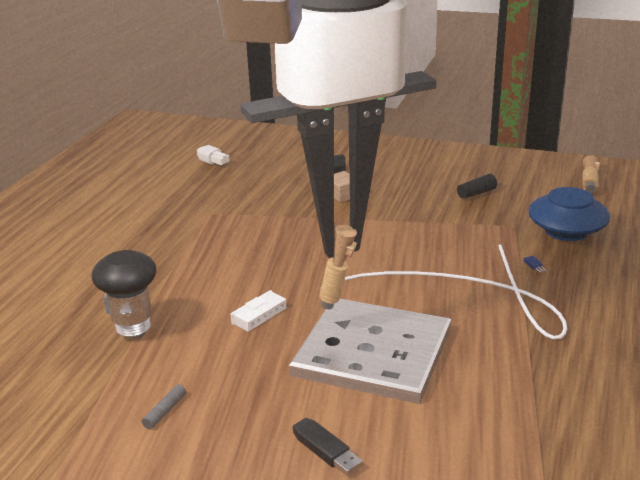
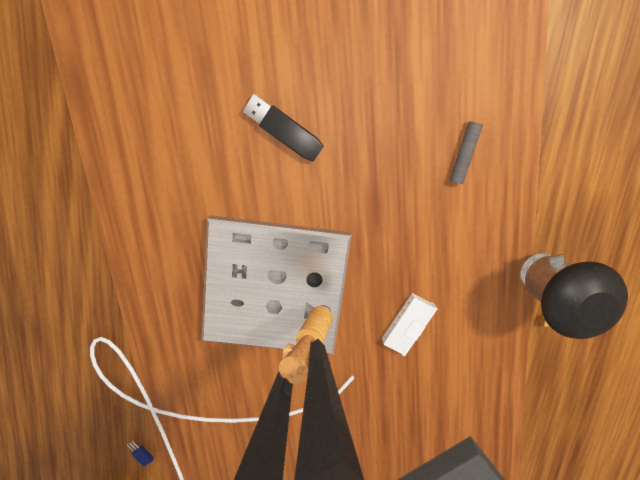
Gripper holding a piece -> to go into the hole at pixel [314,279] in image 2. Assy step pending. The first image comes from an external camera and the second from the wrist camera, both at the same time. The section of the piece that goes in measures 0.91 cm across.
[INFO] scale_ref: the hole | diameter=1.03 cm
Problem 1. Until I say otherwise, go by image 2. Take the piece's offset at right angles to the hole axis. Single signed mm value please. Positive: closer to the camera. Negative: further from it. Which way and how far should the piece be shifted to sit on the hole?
12
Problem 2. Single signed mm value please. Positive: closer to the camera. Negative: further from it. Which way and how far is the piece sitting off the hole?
-12
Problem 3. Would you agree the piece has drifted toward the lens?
No
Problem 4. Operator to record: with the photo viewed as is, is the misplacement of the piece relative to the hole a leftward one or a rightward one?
Rightward
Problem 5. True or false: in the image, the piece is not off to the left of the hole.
True
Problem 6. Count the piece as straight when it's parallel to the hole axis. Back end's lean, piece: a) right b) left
b
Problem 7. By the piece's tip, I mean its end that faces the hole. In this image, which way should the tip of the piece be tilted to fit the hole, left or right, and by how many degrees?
Left, 13.4 degrees
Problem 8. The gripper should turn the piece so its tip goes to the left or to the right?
So the tip goes to the left.
